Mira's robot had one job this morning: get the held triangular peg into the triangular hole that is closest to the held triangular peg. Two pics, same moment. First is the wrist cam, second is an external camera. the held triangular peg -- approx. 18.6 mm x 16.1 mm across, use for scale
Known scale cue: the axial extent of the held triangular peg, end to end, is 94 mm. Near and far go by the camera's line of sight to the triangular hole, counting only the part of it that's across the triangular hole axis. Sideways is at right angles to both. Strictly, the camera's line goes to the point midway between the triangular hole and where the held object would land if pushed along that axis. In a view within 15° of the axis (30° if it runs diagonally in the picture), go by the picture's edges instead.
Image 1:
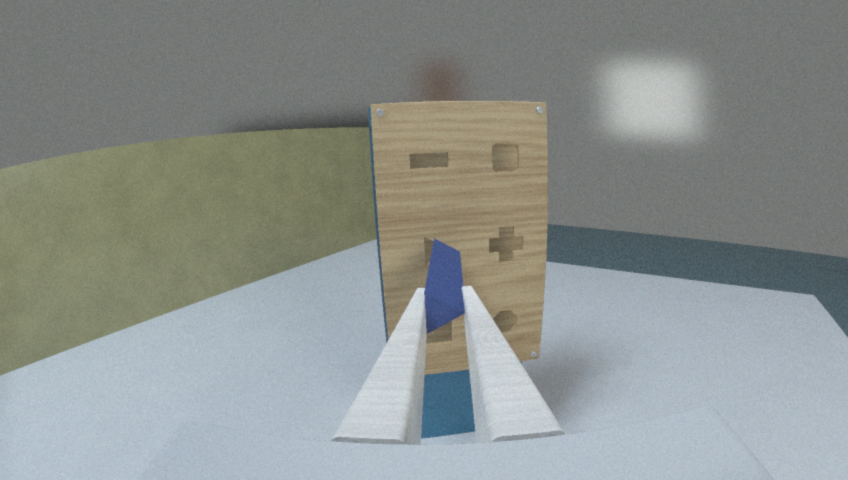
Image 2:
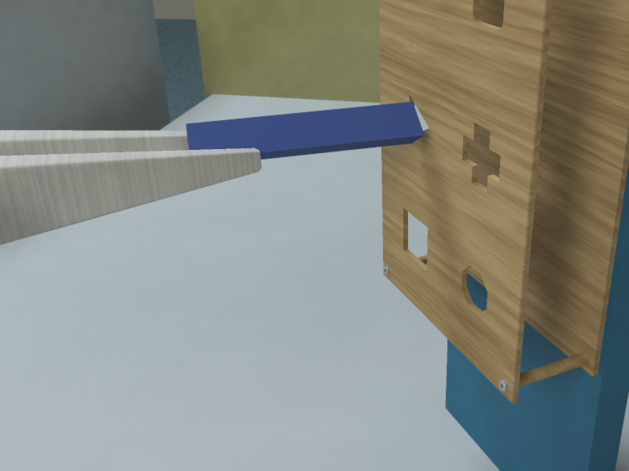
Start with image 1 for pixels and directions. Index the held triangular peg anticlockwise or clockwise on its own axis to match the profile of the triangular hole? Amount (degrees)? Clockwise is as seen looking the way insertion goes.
0°
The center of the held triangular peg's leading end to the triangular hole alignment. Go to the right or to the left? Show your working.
Tip at (443, 252), triangular hole at (433, 250)
Gap along the axis ≈ 3.1 mm
Pushed straight in, it lands at (442, 250)
Its miss has a component of 7.9 px to the right
Scale that way ≈ 1.56 px/mm
Offset = 7.9 / 1.56 = 5.1 mm
Answer: Left
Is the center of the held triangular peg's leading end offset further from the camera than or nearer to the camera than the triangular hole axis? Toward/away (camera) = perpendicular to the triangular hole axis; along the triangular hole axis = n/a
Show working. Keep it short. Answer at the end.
Image 1: tip at (443, 252), triangular hole at (433, 250)
Image 2: tip at (416, 126), triangular hole at (415, 120)
Let g be the gap along the axis, d the offset away from image 1's camera, and s the offset to the right in image 1
s ≈ 5.1 mm
In image 1 it looks 3.7 mm out along the axis: 0.3 g + 0.95 d - 0.03 s = 3.7
In image 2 it looks 0.3 mm out along the axis: 0.89 g - 0.04 d - 0.46 s = 0.3
Solving: g = 3.1 mm, d = 3.1 mm
Answer: Further
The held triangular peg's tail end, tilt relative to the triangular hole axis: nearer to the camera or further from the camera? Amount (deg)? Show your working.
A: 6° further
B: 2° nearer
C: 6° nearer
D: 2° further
Tip at (443, 252)
50 mm back along its center line: (441, 277)
If it were straight, that would be at (459, 278)
The difference has a component of 9.1 px nearer to the camera
At about 1.81 px/mm, that's 9.1 / 1.81 = 5.0 mm
Its tail end leans asin(5.0 / 50) = 6° that way, so its tip points further from the camera
Answer: C
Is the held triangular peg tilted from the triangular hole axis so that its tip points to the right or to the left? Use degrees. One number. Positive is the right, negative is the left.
+9
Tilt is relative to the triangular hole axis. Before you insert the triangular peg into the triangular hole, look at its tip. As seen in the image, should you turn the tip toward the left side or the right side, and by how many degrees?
The left side, 9 degrees
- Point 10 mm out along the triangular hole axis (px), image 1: (435, 255)
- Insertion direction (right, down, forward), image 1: [-0.12, -0.24, 0.96]
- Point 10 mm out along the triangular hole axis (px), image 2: (394, 124)
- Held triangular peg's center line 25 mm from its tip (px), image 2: (358, 132)
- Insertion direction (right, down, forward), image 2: [0.92, -0.22, 0.31]
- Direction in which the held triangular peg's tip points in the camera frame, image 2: [0.98, -0.12, 0.16]
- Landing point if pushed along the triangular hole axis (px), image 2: (422, 125)
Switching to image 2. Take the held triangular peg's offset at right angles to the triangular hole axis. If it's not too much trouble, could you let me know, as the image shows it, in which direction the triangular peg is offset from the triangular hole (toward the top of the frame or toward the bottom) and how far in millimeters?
Toward the bottom of the frame, 2.7 mm
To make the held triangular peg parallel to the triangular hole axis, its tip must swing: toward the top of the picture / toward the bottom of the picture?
Up
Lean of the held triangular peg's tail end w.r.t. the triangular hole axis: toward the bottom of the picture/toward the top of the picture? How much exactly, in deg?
5° up
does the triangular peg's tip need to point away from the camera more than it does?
yes
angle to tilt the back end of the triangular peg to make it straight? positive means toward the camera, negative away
+9°
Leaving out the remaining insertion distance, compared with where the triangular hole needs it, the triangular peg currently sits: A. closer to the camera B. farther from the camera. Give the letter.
A
